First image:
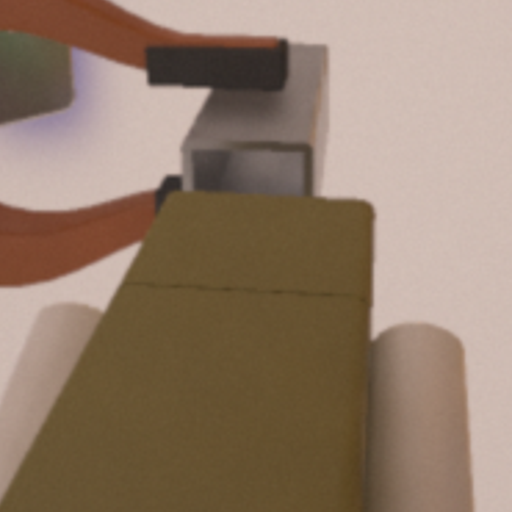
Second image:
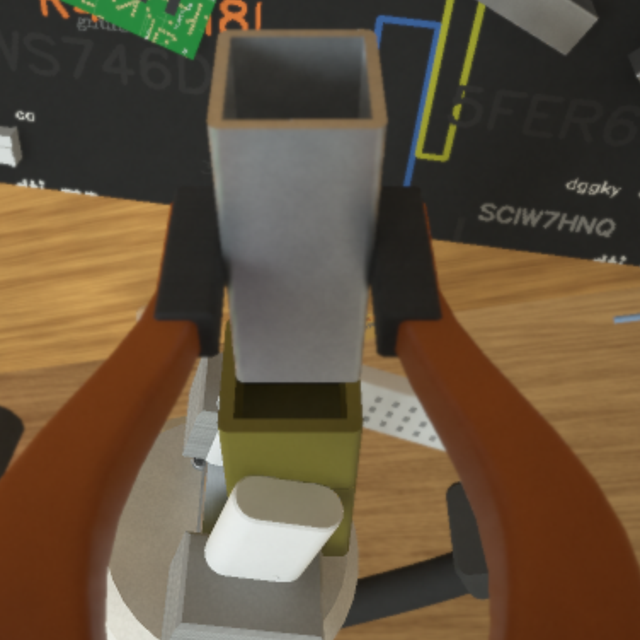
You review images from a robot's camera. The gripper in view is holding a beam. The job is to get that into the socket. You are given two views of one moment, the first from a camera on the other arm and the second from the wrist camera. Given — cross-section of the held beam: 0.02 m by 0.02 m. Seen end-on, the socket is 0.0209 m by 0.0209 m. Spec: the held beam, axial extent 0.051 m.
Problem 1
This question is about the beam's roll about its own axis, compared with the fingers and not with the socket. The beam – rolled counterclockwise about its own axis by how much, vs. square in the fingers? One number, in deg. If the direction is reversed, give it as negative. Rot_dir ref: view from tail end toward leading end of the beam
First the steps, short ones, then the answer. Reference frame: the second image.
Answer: Across its leading end, its midline runs from (238, 331) to (358, 331)
Square in the fingers, that would run from (238, 331) to (358, 331)
So it's rolled about 0°
Answer: 0
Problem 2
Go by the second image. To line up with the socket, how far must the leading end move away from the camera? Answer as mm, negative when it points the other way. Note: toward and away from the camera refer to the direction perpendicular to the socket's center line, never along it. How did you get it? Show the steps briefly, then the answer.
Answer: The second image: leading end at (298, 331), socket at (290, 371)
The first image: leading end at (248, 201), socket at (270, 286)
Let g be the gap along the axis, d the offset away from the second image's camera, and s the offset to the right in the second image
s ≈ 1.4 mm
In the second image it looks 6.6 mm out along the axis: 0.58 g + 0.82 d - 0.01 s = 6.6
In the first image it looks -6.4 mm across the axis (right is positive): 0.98 d - 0.21 s = -6.4
Solving: g = 20.2 mm, d = -6.2 mm
Answer: 6.2
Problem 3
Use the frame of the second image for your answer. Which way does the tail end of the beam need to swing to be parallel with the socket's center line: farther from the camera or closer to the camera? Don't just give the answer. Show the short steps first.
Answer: Leading end at (298, 331)
50 mm back along its center line: (297, 79)
If it were straight, that would be at (298, 72)
The difference has a component of 6.6 px closer to the camera
At about 4.7 px/mm, that's 6.6 / 4.7 = 1.4 mm
Its tail end leans asin(1.4 / 50) = 2° that way, so its leading end points farther from the camera
Answer: farther
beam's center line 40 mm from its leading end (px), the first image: (275, 107)
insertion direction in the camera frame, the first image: [-0.09, 0.34, -0.94]
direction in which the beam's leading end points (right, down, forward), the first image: [-0.06, 0.34, -0.94]
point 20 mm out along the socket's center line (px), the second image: (289, 303)
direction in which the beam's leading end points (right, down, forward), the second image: [0.00, 0.68, 0.74]
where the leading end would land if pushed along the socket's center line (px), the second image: (298, 399)
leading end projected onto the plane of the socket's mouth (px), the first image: (222, 274)
